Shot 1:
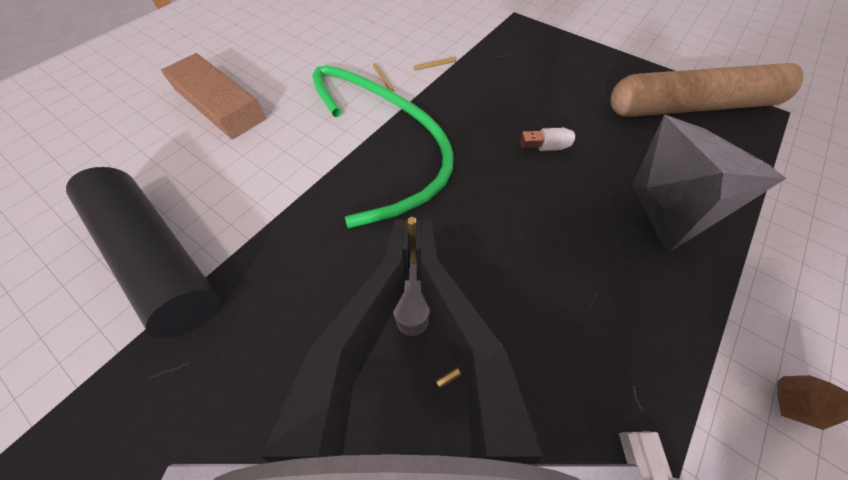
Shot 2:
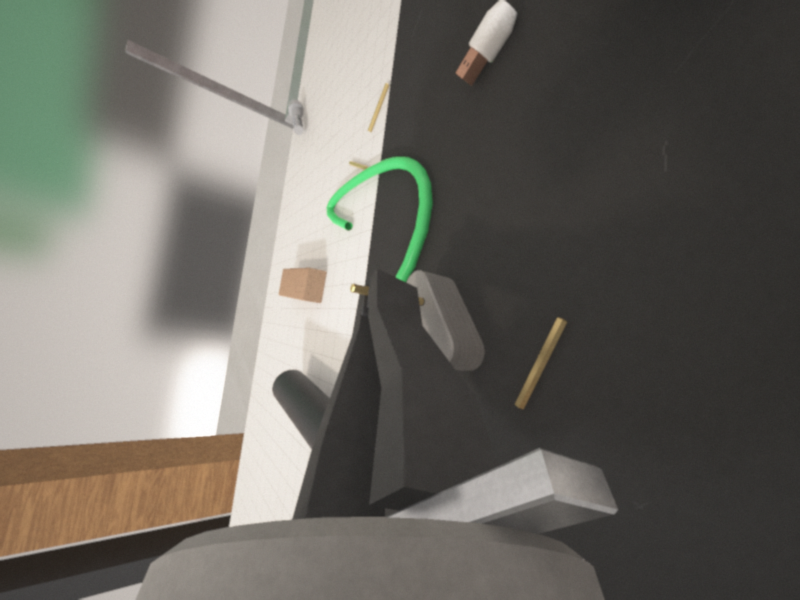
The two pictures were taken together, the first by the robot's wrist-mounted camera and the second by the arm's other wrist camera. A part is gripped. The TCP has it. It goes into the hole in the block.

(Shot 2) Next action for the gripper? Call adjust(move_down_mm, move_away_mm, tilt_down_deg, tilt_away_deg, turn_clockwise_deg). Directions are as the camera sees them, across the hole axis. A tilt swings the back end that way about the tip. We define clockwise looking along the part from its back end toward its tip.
adjust(0.0, 0.0, 0, 0, 0)
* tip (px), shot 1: (414, 260)
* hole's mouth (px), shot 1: (414, 260)
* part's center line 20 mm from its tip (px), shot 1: (413, 238)
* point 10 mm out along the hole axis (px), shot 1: (413, 250)
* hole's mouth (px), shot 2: (422, 301)
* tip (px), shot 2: (421, 301)
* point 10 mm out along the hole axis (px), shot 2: (403, 298)
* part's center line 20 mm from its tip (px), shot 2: (383, 294)
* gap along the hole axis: 0.1 mm
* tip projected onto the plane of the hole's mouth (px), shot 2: (422, 301)
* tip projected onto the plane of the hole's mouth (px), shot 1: (414, 260)
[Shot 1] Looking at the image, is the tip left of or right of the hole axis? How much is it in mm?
0.0 mm
